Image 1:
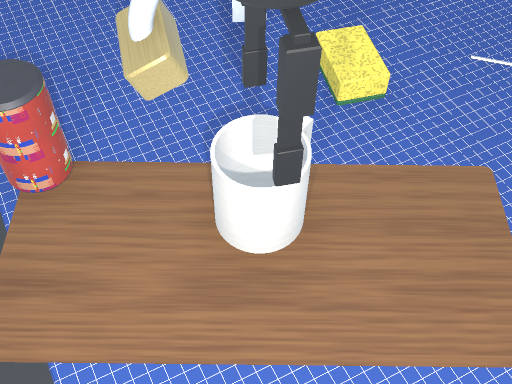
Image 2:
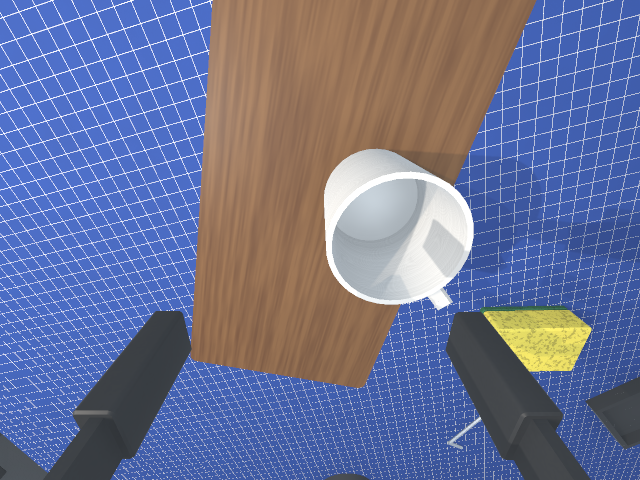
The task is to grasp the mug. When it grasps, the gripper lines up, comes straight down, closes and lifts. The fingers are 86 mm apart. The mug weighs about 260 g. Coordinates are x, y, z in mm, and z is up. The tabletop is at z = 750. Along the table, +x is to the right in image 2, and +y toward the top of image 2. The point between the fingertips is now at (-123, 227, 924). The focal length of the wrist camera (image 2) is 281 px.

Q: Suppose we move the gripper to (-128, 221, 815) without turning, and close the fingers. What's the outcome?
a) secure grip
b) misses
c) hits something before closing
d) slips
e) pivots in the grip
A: a

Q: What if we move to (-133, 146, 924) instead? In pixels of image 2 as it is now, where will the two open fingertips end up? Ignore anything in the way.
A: (200, 467) and (390, 467)

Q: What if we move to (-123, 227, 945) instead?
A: (154, 388) and (482, 389)

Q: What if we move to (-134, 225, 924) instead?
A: (156, 335) and (414, 336)

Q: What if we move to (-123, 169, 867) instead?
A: (247, 336) and (390, 337)
